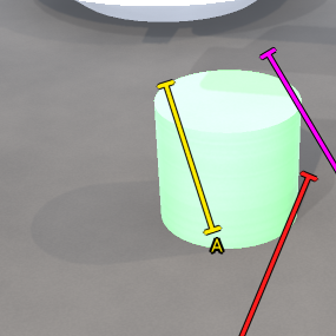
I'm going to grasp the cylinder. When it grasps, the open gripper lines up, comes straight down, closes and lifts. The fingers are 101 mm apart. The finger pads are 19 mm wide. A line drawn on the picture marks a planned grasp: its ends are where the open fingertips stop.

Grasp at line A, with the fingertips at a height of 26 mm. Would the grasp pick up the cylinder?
Yes
